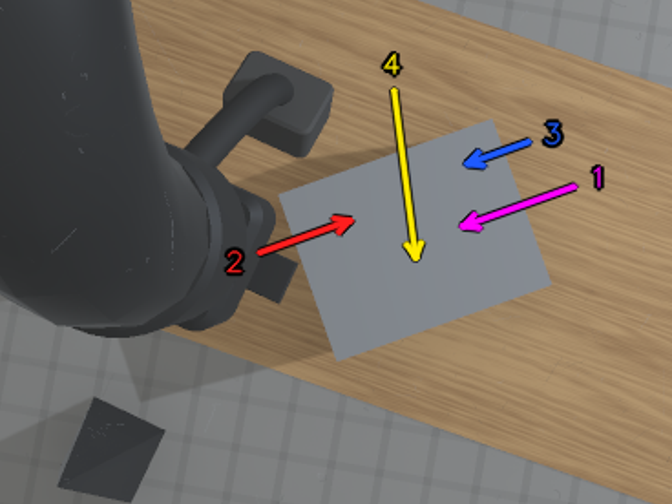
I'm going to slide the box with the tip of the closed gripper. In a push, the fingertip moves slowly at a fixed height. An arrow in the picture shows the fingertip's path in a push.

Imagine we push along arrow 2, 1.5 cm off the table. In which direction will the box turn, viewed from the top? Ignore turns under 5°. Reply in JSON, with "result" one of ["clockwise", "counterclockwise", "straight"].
{"result": "clockwise"}
